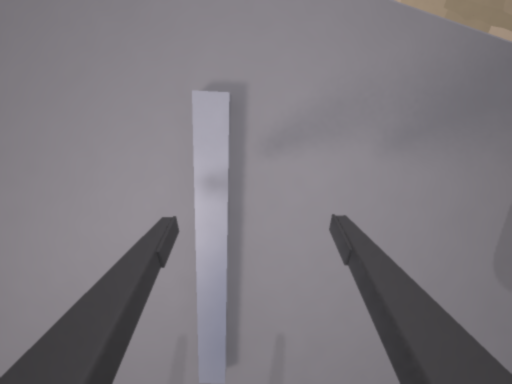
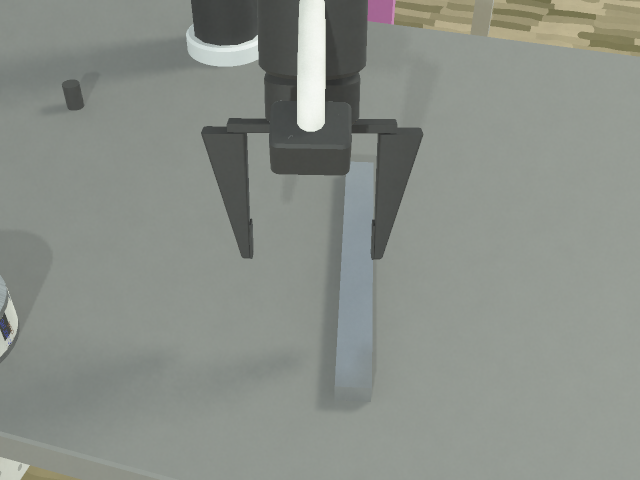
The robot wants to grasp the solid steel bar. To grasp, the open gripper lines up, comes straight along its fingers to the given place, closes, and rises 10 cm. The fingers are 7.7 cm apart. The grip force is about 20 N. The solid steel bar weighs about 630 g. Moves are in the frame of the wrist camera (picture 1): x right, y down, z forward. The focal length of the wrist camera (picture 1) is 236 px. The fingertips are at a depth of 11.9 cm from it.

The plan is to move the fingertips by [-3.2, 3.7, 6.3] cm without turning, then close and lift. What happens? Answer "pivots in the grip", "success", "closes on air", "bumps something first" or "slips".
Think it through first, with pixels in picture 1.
Open fingertips: [162, 260] and [262, 259]
Their height above the table: 1.2 cm
Way in: clear.
The fingers overlap it by 0.4 cm from their tips.
Width at the pads: 2.3 cm
Once gripped, the pads press on it head-on.
Weight: about 630 g
Center of mass: [212, 258]
The pads can hold that.
Answer: success

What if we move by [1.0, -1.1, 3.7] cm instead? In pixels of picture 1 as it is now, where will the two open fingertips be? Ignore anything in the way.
[211, 199] and [327, 198]

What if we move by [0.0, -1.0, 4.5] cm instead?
[199, 200] and [309, 199]

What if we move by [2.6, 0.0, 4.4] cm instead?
[236, 215] and [347, 213]

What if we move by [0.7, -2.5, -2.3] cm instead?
[177, 168] and [366, 167]

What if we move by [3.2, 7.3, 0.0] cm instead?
[240, 368] and [392, 366]

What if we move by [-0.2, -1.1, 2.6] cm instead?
[188, 199] and [313, 197]

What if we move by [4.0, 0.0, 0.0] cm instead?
[258, 223] and [409, 221]

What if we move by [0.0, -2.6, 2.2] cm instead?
[190, 175] and [318, 173]
